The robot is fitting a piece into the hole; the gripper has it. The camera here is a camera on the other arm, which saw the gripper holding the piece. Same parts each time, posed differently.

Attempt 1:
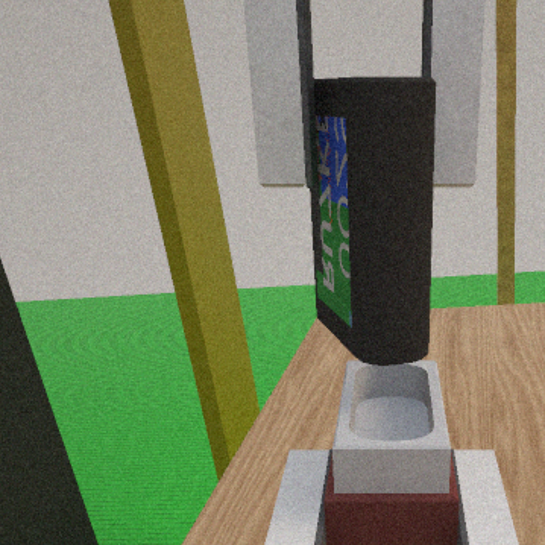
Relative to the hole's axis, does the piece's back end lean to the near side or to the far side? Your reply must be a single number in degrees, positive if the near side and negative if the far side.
0
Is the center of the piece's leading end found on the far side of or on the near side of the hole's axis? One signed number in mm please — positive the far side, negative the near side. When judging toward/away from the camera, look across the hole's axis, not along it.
+10
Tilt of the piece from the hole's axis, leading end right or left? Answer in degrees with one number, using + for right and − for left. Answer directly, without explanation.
0
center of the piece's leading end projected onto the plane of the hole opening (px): (369, 377)
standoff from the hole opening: 8 mm

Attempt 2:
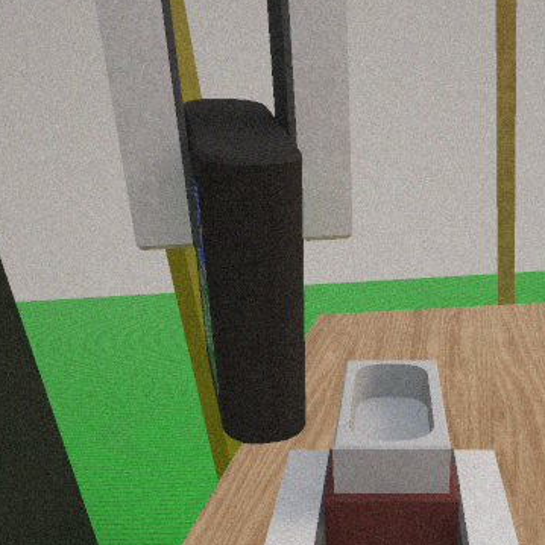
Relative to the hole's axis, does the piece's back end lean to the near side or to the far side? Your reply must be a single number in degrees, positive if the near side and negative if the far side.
+10
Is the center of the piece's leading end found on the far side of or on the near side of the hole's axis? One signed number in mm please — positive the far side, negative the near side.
-1
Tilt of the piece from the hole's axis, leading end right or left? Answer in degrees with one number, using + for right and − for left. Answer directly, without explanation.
-3
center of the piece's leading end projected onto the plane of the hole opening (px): (255, 404)
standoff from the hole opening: 3 mm

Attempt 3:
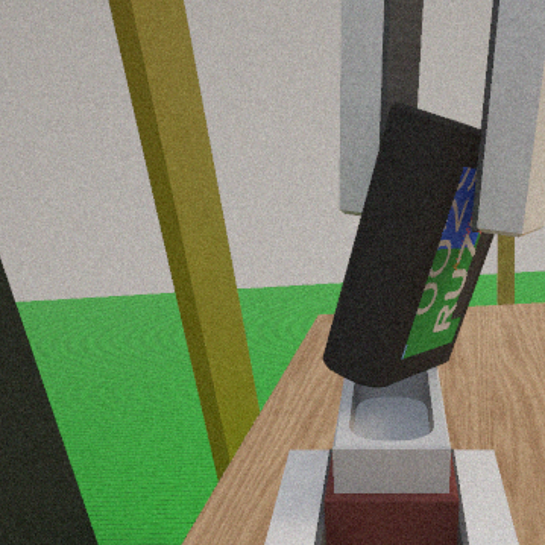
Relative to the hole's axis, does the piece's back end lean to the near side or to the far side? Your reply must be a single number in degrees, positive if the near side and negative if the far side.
0
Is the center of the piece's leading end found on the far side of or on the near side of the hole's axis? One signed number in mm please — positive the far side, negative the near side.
+9
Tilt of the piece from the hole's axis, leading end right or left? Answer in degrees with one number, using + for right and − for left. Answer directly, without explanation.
-17
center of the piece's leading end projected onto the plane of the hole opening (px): (389, 379)
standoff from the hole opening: 3 mm

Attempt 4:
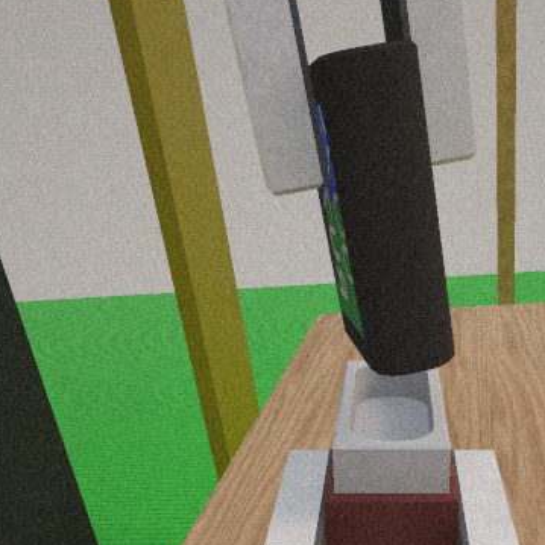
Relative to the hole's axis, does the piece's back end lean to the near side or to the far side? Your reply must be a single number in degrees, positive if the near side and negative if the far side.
-1
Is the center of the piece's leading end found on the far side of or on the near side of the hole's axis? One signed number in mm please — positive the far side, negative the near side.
-3
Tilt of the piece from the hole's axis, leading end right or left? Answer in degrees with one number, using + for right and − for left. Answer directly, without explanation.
+9
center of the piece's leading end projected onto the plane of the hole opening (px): (395, 403)
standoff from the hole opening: 11 mm

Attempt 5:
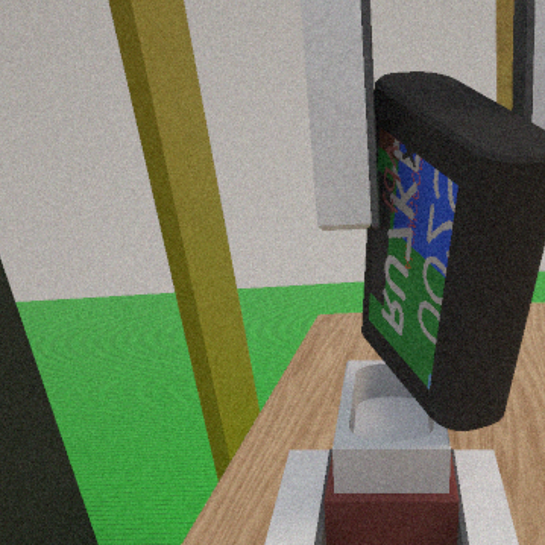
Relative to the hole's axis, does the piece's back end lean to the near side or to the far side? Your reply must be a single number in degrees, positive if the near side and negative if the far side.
+15
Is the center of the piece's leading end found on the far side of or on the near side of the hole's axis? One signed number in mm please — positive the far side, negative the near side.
-2
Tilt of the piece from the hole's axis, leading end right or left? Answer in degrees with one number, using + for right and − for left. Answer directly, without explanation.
-5
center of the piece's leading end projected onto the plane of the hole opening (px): (427, 402)
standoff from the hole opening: 6 mm

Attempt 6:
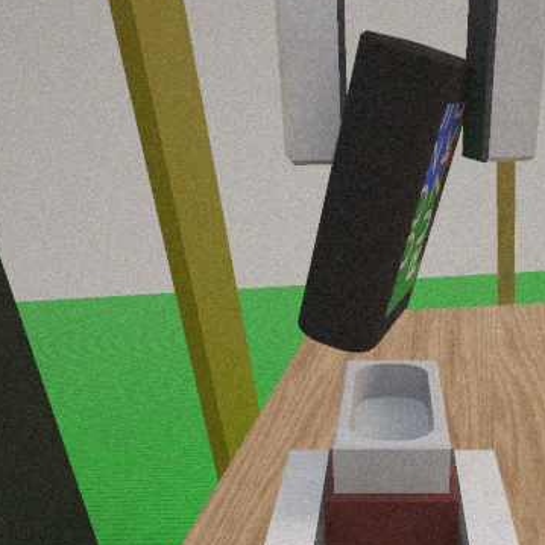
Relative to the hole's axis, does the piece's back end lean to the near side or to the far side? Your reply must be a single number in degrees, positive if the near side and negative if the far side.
+5
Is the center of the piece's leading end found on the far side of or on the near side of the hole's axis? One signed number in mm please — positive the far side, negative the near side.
+5
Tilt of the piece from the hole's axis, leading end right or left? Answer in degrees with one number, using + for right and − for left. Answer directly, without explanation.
-16
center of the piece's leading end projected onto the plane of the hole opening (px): (358, 387)
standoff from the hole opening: 13 mm

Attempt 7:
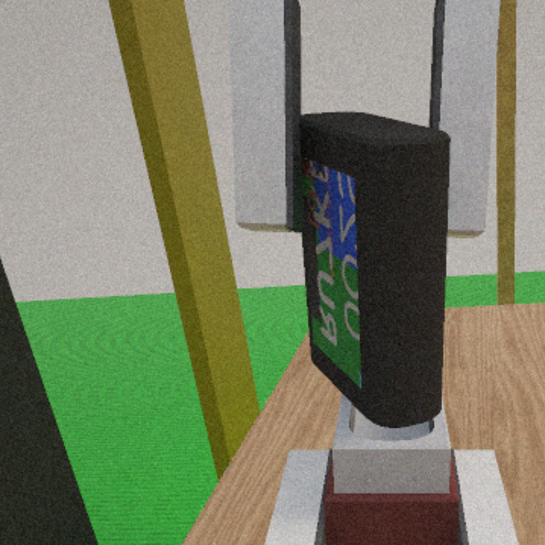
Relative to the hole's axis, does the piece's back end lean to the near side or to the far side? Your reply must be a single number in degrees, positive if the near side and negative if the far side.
+4
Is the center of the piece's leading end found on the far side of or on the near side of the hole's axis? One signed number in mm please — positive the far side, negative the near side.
0
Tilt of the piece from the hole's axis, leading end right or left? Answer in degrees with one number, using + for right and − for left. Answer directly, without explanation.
+1
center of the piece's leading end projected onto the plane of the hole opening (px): (372, 397)
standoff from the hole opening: 2 mm

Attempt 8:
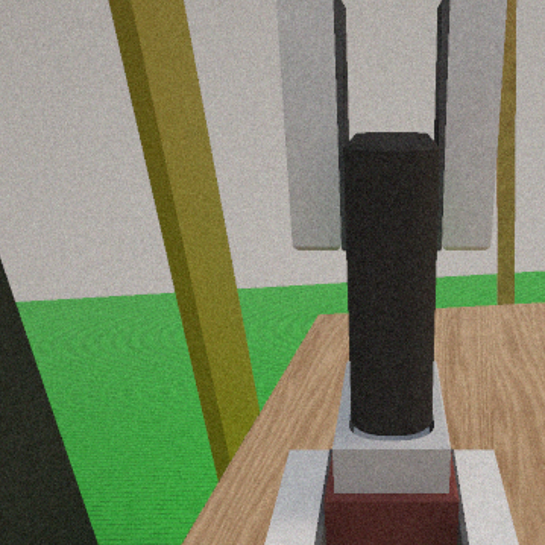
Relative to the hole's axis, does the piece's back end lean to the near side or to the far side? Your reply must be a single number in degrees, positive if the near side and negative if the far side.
0
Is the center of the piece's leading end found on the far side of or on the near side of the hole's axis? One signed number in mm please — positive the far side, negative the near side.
0
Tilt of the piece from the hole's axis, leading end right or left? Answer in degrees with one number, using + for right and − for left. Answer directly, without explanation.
0
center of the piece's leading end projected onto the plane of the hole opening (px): (391, 397)
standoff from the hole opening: 0 mm
